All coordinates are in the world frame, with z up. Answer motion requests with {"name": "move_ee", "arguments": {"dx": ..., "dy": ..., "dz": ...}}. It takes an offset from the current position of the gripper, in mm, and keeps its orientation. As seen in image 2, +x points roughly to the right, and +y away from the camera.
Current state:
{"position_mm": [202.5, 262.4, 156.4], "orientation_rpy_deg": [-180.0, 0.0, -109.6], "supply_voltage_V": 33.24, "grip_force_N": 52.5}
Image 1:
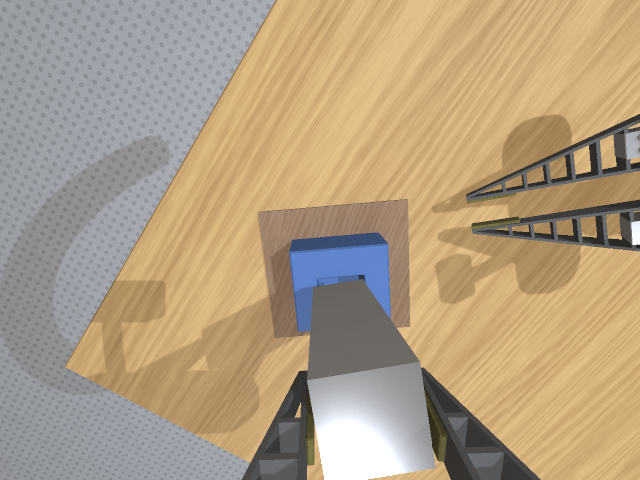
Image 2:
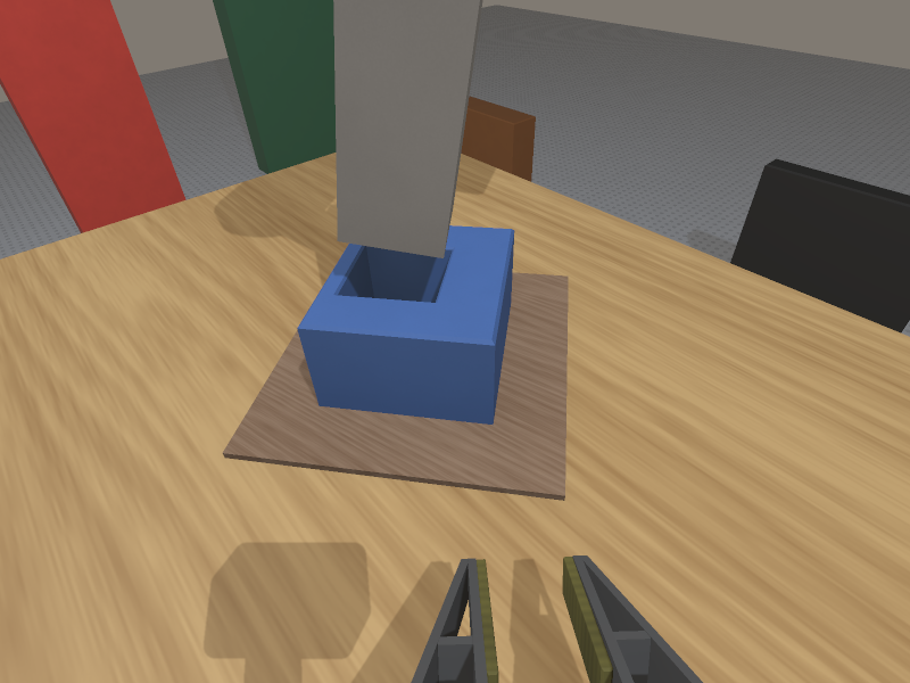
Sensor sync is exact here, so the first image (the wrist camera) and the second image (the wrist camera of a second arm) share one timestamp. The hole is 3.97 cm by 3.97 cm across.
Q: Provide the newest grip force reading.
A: 52.5 N
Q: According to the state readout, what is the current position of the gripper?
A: [202.5, 262.4, 156.4]
